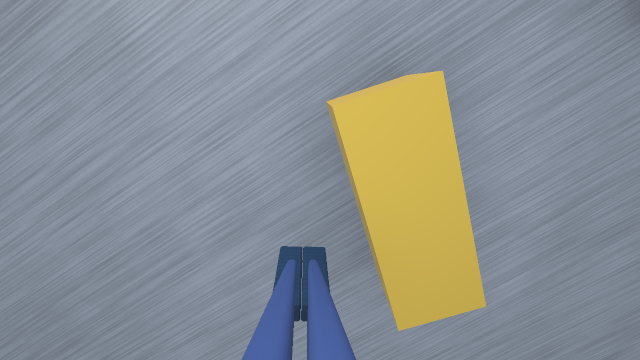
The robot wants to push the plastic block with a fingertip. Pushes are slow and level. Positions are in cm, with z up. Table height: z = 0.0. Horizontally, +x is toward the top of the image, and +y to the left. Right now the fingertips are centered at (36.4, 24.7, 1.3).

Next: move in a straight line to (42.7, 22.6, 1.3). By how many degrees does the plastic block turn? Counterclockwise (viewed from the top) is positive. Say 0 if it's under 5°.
-16

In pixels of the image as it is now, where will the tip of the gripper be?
(350, 112)

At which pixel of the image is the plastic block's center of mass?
(402, 199)
